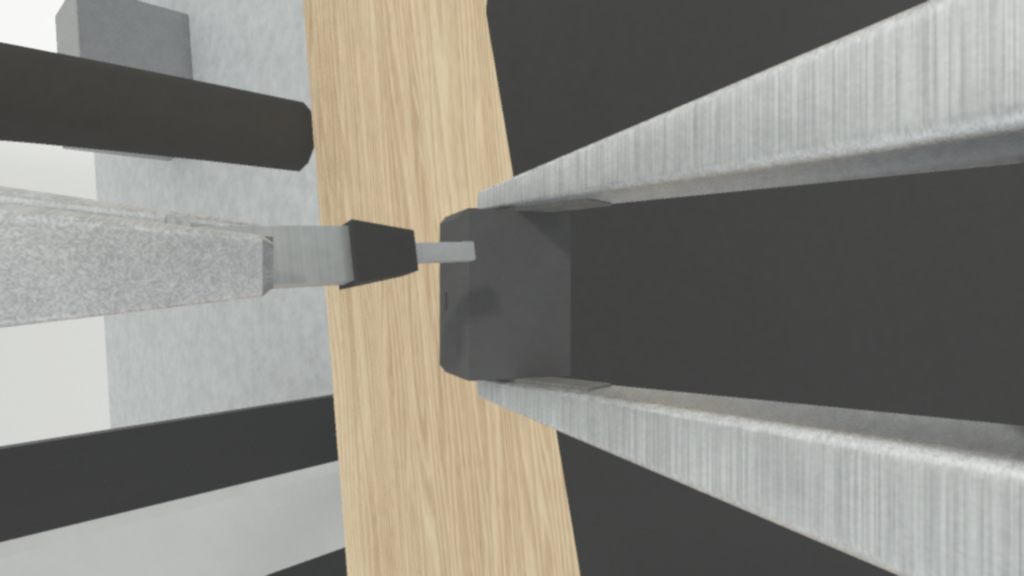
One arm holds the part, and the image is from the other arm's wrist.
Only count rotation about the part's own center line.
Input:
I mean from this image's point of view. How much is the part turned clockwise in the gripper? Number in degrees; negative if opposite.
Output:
-18.3
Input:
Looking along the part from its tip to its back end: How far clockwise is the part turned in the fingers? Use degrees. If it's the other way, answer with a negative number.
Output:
18.3
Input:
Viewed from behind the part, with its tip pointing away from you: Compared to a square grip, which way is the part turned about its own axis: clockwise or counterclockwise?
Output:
Counterclockwise
